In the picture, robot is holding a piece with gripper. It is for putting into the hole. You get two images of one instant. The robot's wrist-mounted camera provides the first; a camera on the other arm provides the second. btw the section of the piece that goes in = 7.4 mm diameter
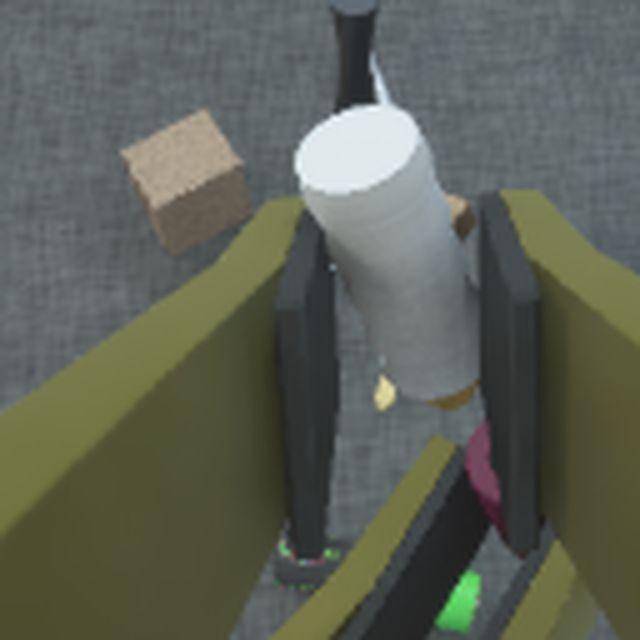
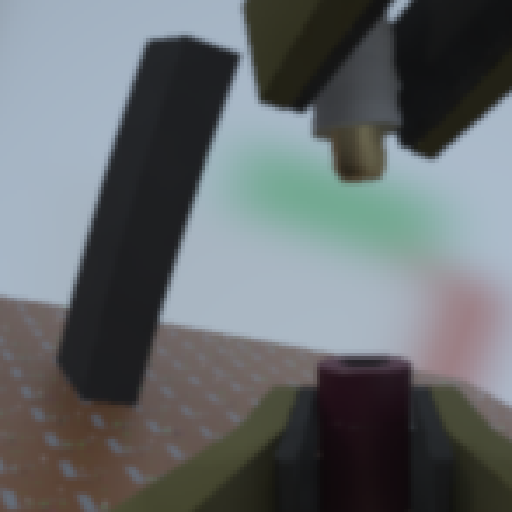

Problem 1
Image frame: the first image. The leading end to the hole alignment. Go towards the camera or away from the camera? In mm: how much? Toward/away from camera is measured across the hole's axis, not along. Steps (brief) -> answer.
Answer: The first image: leading end at (452, 389), hole at (516, 455)
The second image: leading end at (361, 179), hole at (364, 361)
Let g be the gap along the axis, d the offset away from the first image's camera, and s the offset to the right in the first image
s ≈ -3.9 mm
In the first image it looks 9.7 mm out along the axis: 0.45 g + 0.89 d + 0.02 s = 9.7
In the second image it looks 25.3 mm out along the axis: 0.98 g + 0.12 d + 0.14 s = 25.3
Solving: g = 26.7 mm, d = -2.5 mm
=> Away, 2.5 mm
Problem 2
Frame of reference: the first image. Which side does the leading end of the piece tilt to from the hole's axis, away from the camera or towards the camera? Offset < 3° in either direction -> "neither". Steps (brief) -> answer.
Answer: If it were straight, the piece would be seen about 31° from end-on
It's seen about 39° from end-on
Its rear end leans 39 - 31 = 8° away from the camera, so its leading end points towards the camera
=> Towards
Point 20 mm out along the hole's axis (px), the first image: (486, 385)
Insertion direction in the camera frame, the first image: [0.24, 0.53, 0.81]
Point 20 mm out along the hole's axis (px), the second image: (364, 226)
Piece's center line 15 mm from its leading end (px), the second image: (352, 76)
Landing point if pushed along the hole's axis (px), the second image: (361, 367)
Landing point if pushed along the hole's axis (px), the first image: (496, 482)
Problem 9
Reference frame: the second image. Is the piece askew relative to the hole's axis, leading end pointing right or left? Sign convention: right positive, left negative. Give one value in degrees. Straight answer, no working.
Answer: +5
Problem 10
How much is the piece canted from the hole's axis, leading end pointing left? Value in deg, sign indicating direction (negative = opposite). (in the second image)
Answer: -5
